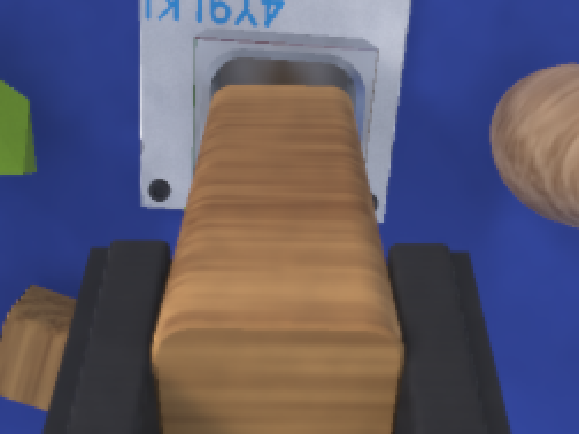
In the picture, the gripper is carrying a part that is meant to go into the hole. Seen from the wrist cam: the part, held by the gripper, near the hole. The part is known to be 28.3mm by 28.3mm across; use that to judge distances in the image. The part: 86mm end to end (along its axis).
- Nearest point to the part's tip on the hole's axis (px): (280, 160)
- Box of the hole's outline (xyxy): [206, 55, 360, 213]
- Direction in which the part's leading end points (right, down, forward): [0.02, -0.59, 0.81]
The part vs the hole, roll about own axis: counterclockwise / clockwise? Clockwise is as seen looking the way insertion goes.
Counterclockwise
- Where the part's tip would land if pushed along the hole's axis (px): (281, 132)
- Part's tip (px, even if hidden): (280, 154)
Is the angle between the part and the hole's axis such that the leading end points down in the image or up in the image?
Up
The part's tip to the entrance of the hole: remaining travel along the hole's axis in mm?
Can't tell exactly when looking along the axis: probably 20 to 41 mm. A side view would help.
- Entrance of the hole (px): (280, 137)
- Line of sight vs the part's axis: 21.1 degrees
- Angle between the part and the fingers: 11.9 degrees
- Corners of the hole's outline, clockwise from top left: (210, 55), (360, 65), (345, 213), (206, 204)
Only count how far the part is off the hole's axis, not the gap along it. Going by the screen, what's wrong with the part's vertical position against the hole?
It's high
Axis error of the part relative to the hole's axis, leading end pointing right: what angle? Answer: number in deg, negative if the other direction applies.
0.1
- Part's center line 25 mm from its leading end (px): (280, 206)
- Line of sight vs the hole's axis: 10.0 degrees
